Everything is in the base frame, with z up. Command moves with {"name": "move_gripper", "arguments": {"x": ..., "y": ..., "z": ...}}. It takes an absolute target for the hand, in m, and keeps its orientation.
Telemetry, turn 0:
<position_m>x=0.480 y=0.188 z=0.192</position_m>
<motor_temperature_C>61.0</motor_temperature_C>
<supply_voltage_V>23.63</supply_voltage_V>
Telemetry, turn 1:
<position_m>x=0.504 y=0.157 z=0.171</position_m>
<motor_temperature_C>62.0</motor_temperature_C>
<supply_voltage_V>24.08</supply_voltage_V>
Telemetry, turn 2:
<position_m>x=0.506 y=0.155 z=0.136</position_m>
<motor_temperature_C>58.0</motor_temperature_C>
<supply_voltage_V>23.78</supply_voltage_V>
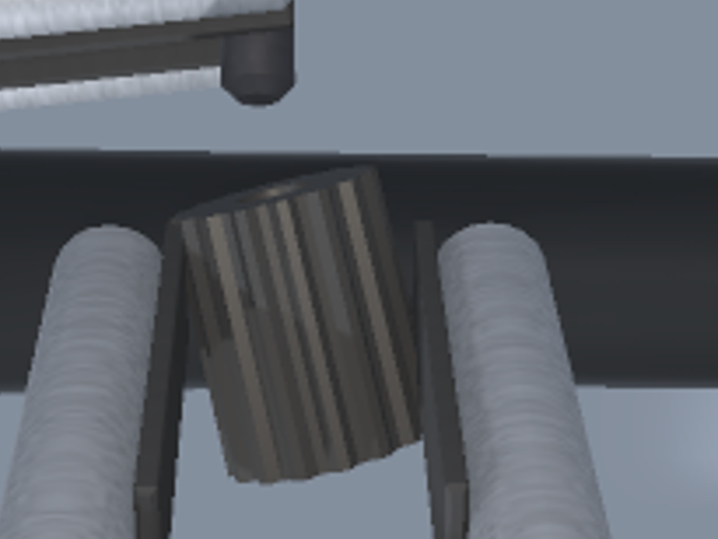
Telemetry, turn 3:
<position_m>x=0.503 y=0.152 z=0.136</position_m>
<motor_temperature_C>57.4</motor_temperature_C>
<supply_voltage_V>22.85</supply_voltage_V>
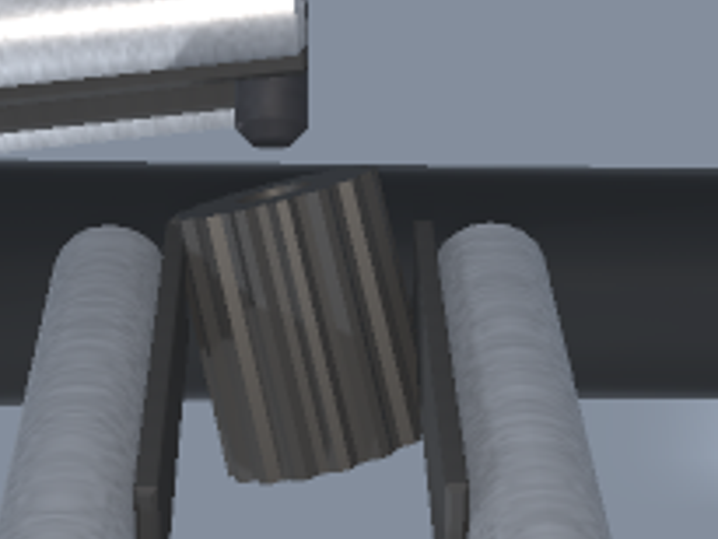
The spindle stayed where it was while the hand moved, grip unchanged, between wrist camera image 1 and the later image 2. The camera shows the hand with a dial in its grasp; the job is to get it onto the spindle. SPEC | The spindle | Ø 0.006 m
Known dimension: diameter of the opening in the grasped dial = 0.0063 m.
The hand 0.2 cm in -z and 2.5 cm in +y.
{"name": "move_gripper", "arguments": {"x": 0.503, "y": 0.177, "z": 0.134}}
